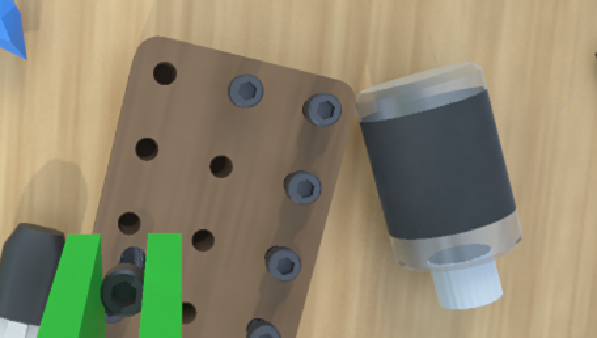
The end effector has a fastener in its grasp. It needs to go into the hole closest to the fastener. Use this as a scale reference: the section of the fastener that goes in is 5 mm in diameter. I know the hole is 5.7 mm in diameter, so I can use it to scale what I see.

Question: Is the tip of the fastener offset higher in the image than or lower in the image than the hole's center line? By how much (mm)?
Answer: 0 mm
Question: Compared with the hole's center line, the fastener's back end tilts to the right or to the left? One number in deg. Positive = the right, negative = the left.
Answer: -4.9
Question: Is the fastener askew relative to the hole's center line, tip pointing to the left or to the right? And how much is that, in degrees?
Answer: right, 4.9°
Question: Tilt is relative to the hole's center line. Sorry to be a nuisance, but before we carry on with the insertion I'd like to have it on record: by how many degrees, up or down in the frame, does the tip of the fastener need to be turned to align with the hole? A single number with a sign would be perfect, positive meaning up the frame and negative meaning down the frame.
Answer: -2.0°
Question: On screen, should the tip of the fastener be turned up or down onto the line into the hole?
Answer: down
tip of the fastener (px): [133, 258]
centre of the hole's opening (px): [129, 223]
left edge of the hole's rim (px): [117, 223]
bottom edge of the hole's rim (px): [129, 235]
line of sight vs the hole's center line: 8.5°
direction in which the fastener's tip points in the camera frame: [0.04, -0.14, 0.99]
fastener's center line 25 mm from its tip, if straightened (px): [137, 288]
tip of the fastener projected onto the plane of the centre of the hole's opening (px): [129, 223]
